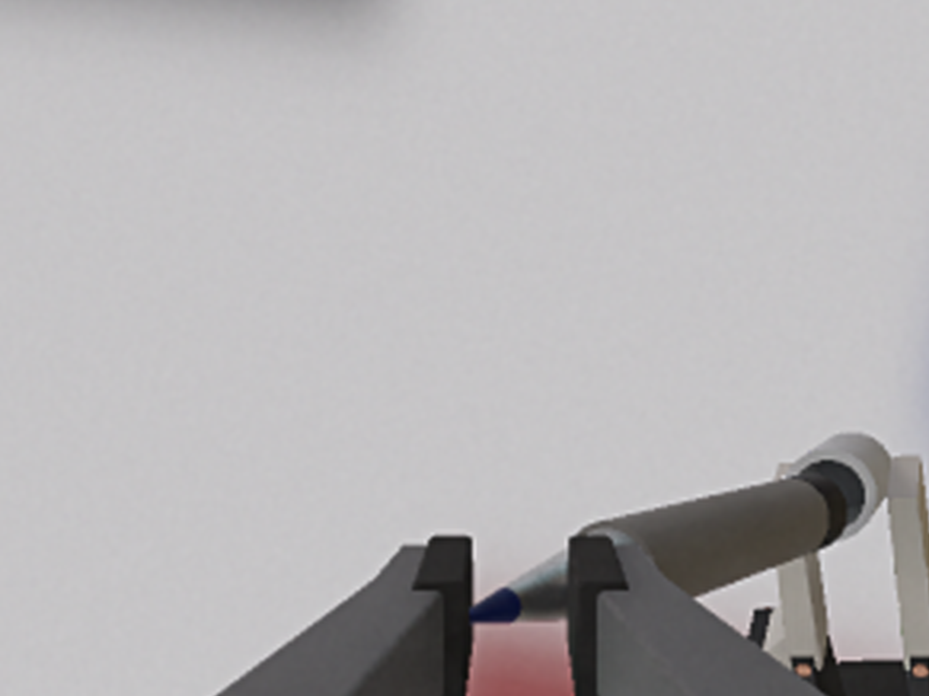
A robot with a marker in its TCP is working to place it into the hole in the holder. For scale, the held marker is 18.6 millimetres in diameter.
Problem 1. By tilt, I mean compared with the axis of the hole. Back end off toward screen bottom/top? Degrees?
Toward screen top, 2°

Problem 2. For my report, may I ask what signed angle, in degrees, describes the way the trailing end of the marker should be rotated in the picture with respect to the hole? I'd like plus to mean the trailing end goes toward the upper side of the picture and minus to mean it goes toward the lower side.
-2°

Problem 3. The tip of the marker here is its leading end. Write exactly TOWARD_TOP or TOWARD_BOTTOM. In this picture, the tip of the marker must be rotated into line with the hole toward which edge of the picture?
TOWARD_TOP

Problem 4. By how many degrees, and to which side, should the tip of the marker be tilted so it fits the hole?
12° to the left

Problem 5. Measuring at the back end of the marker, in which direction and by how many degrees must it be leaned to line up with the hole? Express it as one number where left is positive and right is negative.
-12°

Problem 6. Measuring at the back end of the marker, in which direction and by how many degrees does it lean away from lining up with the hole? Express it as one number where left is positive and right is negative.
+12°
